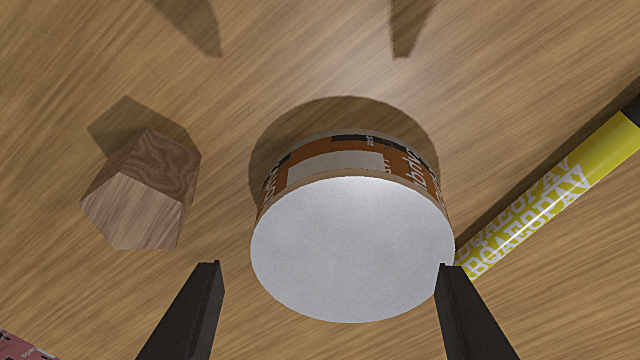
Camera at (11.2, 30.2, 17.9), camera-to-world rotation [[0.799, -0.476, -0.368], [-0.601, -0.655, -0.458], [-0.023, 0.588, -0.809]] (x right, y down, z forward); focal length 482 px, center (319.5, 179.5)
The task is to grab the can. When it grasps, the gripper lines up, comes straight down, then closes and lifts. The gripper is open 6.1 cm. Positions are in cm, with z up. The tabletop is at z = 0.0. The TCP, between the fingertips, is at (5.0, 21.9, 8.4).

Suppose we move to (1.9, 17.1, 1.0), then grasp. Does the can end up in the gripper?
No

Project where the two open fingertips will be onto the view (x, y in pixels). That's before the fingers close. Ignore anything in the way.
(272, 242) and (399, 244)
